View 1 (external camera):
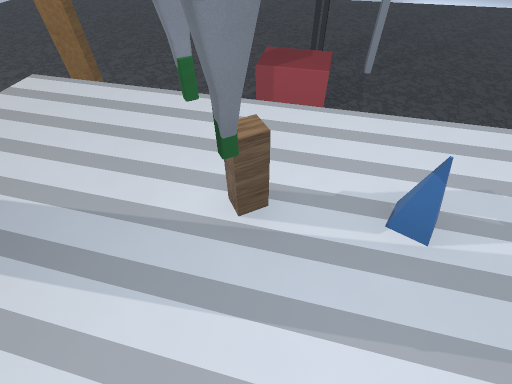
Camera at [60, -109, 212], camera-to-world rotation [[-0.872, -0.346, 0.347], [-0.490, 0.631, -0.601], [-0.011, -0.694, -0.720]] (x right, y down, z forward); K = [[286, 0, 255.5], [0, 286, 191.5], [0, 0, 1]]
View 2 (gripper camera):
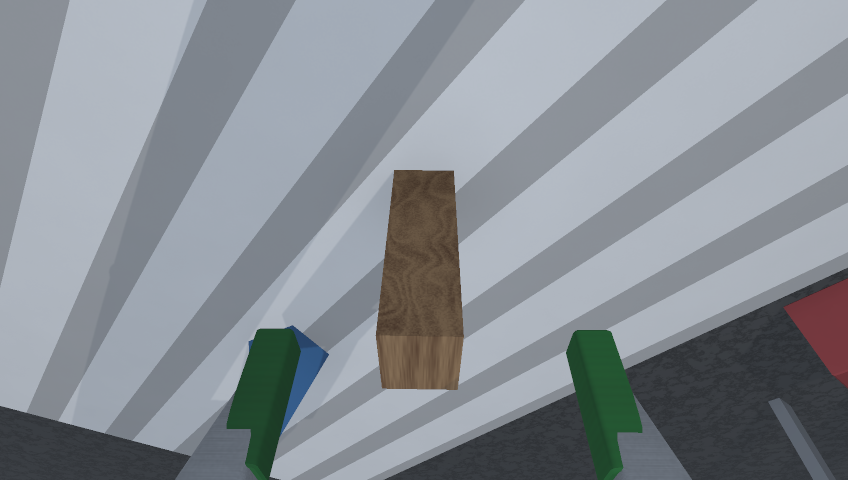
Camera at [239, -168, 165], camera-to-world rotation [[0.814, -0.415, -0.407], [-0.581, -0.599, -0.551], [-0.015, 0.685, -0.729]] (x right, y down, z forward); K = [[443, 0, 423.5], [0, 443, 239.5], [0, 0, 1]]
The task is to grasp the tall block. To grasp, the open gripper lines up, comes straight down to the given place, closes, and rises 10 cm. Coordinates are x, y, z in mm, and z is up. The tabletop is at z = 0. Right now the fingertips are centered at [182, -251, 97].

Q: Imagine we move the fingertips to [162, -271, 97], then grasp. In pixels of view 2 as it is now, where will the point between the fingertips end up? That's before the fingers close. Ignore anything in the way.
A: [417, 392]

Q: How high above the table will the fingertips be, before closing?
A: 97 mm

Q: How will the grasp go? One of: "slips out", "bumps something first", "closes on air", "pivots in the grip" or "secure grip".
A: closes on air
